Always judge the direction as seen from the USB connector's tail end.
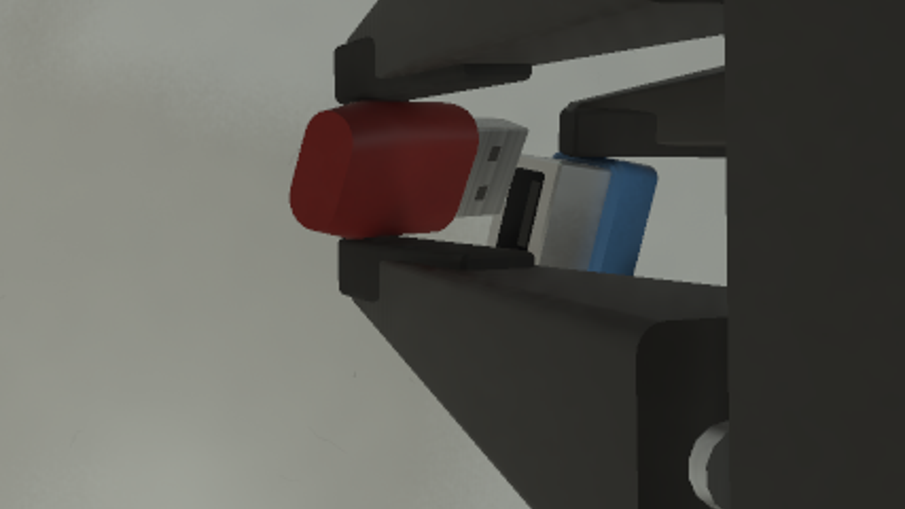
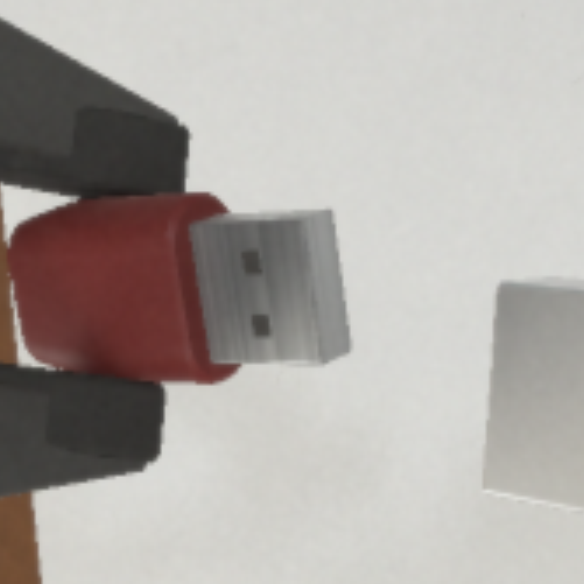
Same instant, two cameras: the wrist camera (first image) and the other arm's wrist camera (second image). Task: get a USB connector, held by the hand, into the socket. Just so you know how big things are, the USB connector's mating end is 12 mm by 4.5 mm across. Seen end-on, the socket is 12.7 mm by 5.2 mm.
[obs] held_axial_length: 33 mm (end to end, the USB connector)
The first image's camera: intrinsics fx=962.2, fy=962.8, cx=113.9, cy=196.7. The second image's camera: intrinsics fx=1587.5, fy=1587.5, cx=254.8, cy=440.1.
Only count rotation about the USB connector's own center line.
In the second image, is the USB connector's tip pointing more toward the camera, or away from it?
Toward

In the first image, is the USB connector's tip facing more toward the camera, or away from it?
Away

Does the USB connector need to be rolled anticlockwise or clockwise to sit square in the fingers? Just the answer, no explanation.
Anticlockwise

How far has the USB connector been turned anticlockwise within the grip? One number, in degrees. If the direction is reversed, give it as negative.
-22
